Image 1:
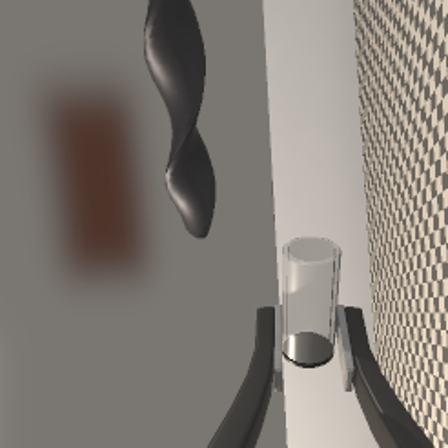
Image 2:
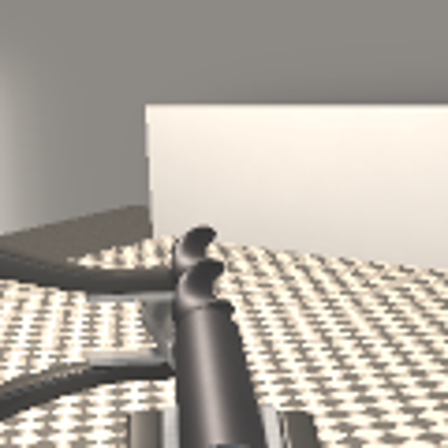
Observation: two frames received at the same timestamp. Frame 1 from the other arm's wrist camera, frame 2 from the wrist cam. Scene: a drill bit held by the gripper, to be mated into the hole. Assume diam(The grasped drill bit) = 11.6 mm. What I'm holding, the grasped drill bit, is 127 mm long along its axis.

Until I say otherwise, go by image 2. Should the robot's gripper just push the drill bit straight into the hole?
No. Tilt the drill bit's rear end 11° to the right, pivoting on its leading end. Shift the drill bit 3.4 mm to the right and 29.2 mm toward the bottom of the picture. Then slide it straight in.

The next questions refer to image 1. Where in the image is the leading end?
[195, 225]

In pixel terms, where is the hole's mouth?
[311, 249]

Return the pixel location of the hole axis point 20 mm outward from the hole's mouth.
[314, 176]

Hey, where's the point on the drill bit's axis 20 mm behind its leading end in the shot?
[186, 153]

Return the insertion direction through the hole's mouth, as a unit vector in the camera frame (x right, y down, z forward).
[0.00, 0.84, 0.54]

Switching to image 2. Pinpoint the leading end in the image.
[193, 242]

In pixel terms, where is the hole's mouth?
[196, 349]

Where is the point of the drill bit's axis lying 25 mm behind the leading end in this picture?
[197, 270]

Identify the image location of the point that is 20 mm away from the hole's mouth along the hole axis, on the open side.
[216, 376]

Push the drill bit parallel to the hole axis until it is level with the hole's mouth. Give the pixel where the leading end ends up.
[185, 234]

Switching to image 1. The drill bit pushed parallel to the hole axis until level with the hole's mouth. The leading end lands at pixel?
[198, 254]
